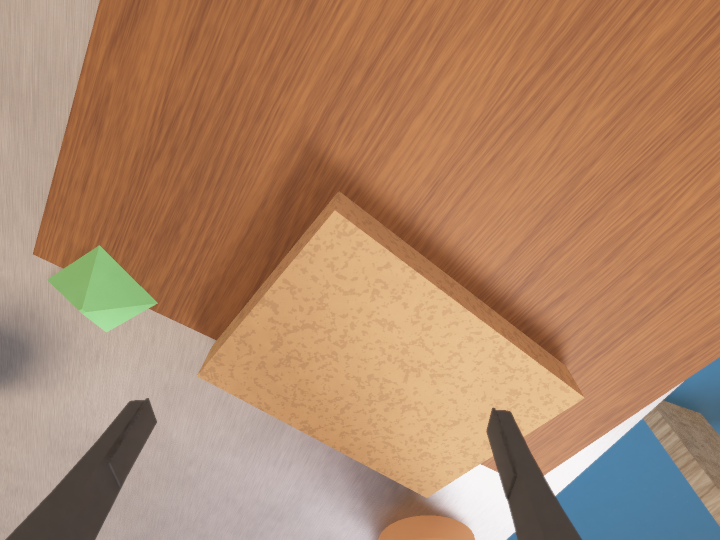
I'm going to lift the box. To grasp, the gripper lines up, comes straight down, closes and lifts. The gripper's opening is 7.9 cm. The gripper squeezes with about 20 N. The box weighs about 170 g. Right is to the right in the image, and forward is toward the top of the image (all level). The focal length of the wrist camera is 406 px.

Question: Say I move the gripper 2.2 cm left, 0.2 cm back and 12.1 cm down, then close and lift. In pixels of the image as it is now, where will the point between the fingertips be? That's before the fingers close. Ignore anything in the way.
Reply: (301, 219)

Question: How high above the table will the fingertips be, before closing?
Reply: 1.5 cm

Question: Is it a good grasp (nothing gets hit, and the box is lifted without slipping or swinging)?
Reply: No.

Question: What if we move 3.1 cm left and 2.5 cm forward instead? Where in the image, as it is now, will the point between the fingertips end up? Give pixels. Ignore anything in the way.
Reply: (163, 328)

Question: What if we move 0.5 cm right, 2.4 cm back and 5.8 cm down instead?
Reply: (352, 338)

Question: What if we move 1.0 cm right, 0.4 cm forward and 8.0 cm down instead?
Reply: (365, 247)

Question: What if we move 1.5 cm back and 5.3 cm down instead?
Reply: (337, 326)
